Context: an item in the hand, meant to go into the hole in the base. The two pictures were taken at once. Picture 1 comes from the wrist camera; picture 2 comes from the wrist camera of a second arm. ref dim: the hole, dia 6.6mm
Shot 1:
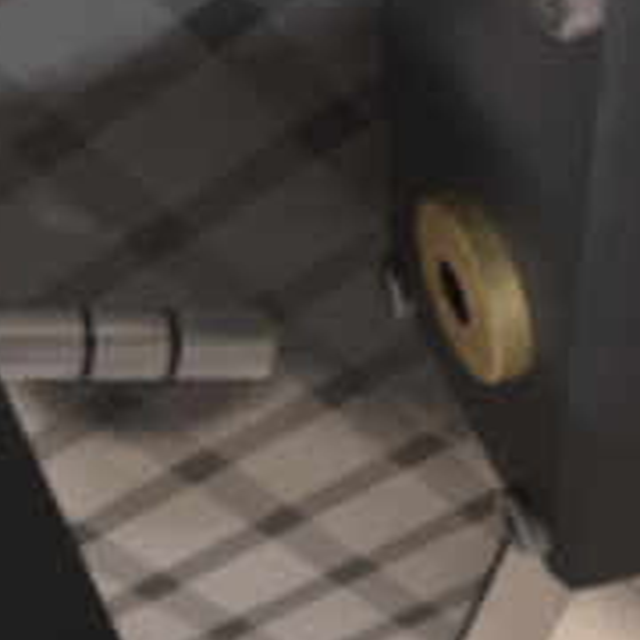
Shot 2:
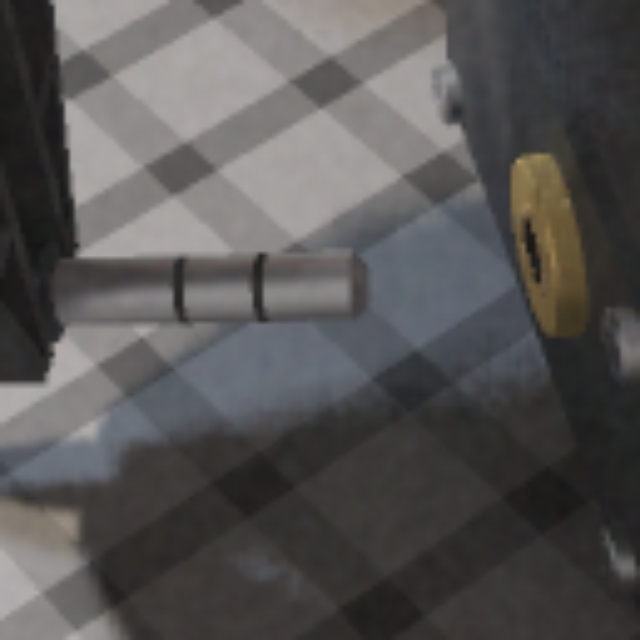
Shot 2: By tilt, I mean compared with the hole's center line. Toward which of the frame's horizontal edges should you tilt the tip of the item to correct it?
Toward the top edge

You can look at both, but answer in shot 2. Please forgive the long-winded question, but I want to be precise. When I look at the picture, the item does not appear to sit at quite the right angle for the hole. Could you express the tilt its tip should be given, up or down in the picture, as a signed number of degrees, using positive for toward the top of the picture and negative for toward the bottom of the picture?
+10°

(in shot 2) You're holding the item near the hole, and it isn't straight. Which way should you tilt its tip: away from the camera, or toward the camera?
away
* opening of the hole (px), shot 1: [454, 291]
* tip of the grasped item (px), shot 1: [271, 342]
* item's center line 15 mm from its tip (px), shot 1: [103, 343]
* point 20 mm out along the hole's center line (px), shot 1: [225, 355]
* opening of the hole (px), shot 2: [532, 249]
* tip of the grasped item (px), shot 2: [365, 285]
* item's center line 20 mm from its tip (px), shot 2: [155, 290]
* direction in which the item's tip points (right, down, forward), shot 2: [0.98, 0.00, -0.20]
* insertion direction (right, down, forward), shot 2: [0.97, -0.21, 0.08]
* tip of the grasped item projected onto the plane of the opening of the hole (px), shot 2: [532, 249]
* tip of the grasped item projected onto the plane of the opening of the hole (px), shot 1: [454, 291]
